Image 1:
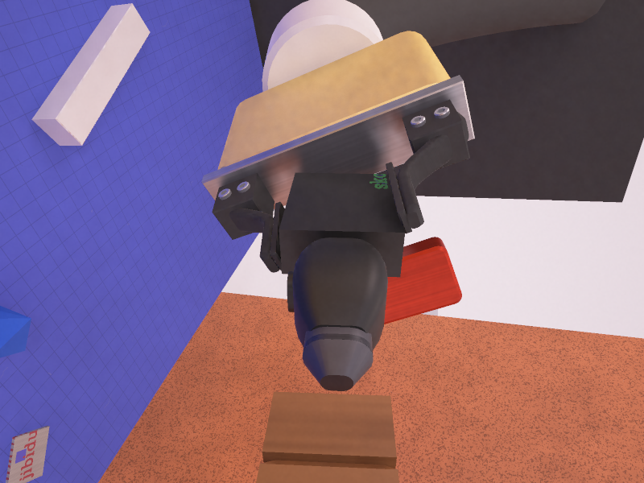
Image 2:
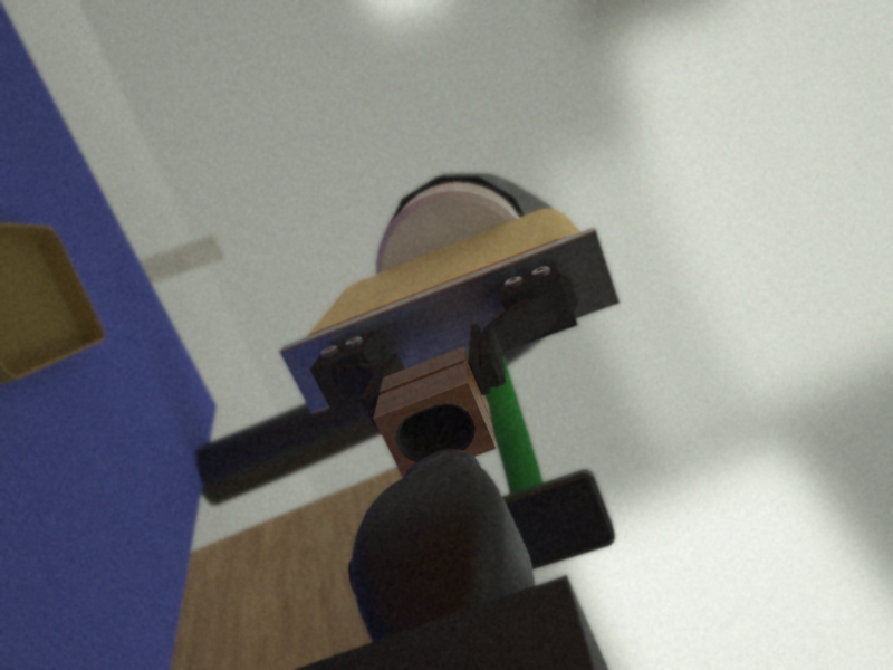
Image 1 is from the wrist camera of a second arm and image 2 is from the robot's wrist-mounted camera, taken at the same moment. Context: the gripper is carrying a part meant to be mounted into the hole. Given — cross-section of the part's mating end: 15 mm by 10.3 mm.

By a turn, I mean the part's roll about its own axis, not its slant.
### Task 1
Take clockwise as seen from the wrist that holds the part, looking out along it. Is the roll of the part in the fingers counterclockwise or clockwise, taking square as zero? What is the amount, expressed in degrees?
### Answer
Counterclockwise, 22°

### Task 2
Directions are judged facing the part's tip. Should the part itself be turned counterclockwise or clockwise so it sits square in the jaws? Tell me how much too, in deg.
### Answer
Counterclockwise, 22°

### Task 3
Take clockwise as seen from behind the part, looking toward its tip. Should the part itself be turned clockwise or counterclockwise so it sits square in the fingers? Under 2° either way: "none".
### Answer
Clockwise
